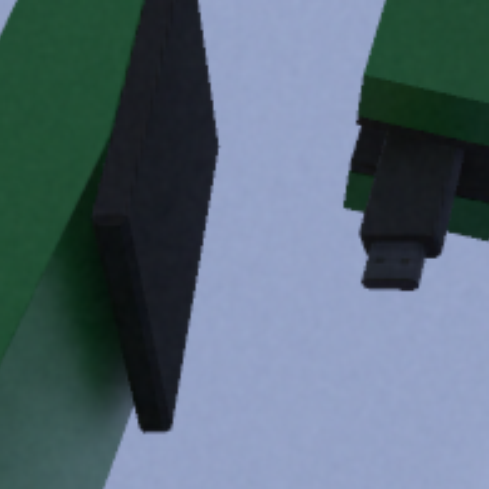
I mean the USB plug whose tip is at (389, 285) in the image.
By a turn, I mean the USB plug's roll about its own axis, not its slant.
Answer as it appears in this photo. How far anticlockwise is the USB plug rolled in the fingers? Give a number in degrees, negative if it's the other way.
19
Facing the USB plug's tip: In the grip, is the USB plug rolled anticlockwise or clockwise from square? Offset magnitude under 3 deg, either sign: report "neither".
Anticlockwise
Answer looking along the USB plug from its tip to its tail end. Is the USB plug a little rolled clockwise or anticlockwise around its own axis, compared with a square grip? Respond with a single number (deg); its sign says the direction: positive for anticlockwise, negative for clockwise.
19
